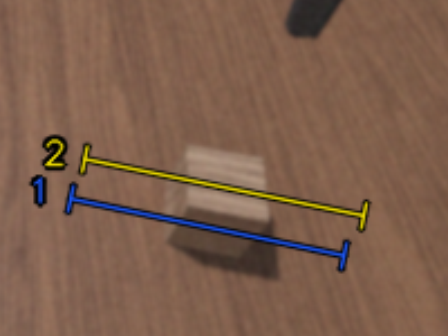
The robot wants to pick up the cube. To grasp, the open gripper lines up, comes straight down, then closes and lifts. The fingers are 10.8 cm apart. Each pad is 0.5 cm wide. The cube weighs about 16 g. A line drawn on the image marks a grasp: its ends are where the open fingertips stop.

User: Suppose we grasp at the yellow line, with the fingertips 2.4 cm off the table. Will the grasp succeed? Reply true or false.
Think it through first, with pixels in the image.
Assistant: Open fingertips: [84, 159] and [363, 215]
Way in: clear.
The fingers overlap it by 0.6 cm from their tips.
Width at the pads: 2.9 cm
Once gripped, the pads press on it head-on.
Weight: about 16 g
Center of mass: [213, 201], 0.1 cm horizontally from the middle of where it's gripped
The pads can hold that.
Answer: true
